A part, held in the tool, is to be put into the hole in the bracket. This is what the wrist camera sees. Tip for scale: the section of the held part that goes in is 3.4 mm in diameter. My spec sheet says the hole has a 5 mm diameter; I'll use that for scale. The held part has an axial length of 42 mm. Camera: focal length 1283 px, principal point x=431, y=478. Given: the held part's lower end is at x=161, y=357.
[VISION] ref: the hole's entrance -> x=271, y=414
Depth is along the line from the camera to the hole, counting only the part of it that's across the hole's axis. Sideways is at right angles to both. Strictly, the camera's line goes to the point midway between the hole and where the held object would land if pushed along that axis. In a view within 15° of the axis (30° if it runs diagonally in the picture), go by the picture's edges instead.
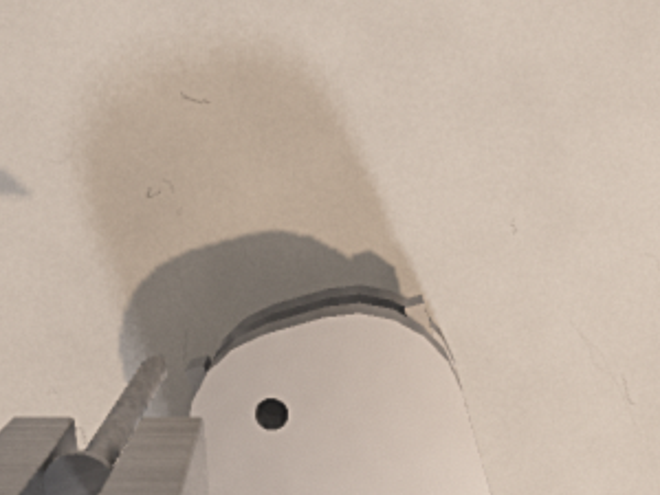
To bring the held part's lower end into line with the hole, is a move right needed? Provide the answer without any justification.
yes
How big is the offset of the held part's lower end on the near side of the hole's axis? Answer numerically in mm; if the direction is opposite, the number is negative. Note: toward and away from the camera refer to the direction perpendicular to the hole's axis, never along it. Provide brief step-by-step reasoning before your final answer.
Tip at x=161, y=357, hole at x=271, y=414
Gap along the axis ≈ 17.8 mm
Pushed straight in, it lands at x=180, y=327
Its miss has a component of 44.6 px to the near side
Scale that way ≈ 6.6 px/mm
Offset = 44.6 / 6.6 = 6.8 mm
Answer: 6.8
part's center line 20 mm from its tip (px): x=128, y=410
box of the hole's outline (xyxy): [254, 398, 288, 430]
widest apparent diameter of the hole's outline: 34 px
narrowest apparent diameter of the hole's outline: 32 px
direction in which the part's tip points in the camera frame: [0.00, -0.40, 0.92]
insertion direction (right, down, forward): [-0.05, -0.33, 0.94]
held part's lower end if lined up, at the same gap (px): x=262, y=451
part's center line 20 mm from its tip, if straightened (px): x=135, y=398
